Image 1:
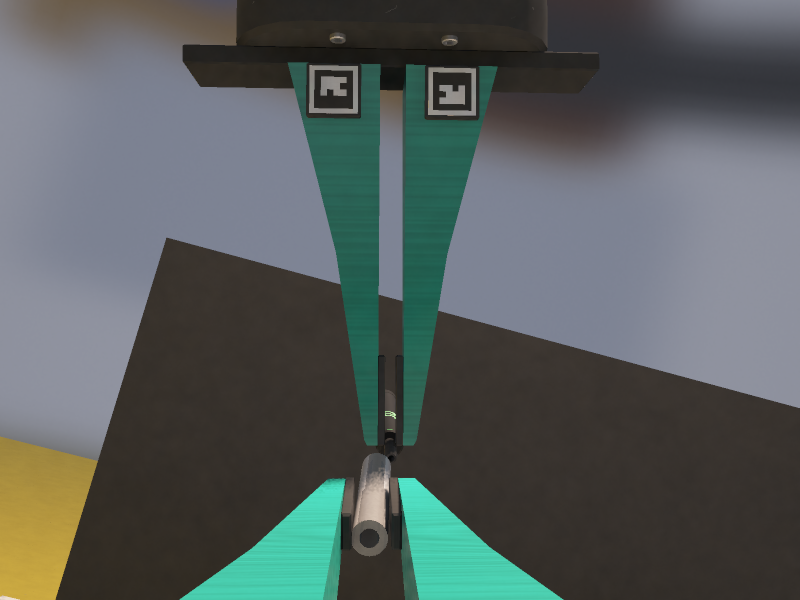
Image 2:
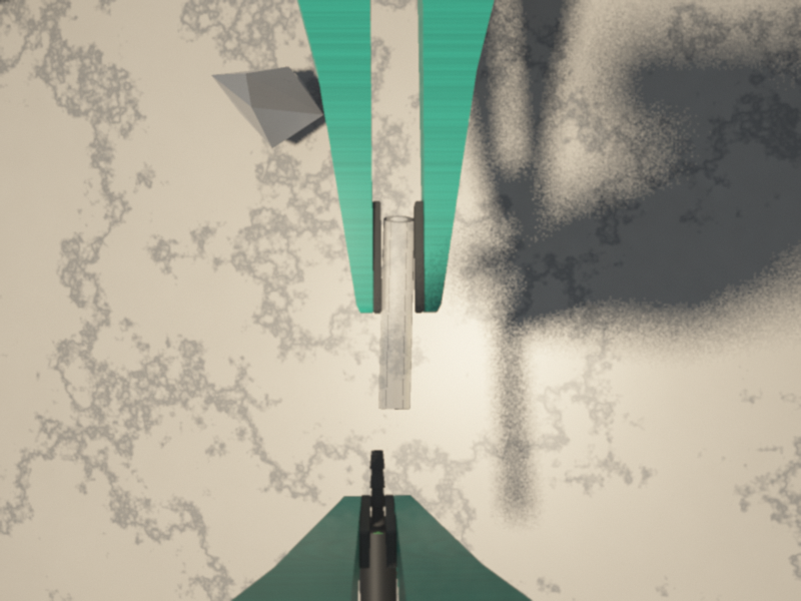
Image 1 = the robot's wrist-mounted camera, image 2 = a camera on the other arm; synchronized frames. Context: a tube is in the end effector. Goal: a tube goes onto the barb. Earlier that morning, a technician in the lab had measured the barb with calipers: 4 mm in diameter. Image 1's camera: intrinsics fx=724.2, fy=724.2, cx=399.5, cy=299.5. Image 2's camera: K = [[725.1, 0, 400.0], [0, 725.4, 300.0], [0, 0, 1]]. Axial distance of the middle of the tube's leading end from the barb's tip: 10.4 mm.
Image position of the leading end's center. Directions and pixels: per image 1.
[376, 466]
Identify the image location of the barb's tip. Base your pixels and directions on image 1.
[391, 458]
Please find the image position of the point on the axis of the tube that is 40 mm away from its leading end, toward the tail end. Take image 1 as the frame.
[371, 521]
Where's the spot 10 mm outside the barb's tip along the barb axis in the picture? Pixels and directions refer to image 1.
[392, 467]
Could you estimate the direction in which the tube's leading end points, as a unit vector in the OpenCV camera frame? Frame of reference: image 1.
[0.00, -0.09, 1.00]
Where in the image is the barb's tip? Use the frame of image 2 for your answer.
[377, 450]
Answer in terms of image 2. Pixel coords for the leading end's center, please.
[394, 409]
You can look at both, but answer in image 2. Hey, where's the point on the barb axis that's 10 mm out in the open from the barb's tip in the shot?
[376, 410]
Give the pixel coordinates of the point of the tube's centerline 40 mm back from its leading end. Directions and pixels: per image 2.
[398, 254]
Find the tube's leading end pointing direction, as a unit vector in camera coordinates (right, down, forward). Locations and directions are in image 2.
[-0.02, 0.99, -0.13]
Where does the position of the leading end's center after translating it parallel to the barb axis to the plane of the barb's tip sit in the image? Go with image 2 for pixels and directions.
[394, 450]
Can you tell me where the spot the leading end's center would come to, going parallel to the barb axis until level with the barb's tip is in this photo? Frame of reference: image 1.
[376, 457]
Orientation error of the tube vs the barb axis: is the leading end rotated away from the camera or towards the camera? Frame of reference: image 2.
towards
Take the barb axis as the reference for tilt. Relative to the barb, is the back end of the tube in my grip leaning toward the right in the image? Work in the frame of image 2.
Yes
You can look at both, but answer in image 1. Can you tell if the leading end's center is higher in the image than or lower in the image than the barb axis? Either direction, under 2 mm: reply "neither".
neither
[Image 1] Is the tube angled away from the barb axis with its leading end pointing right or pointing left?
right
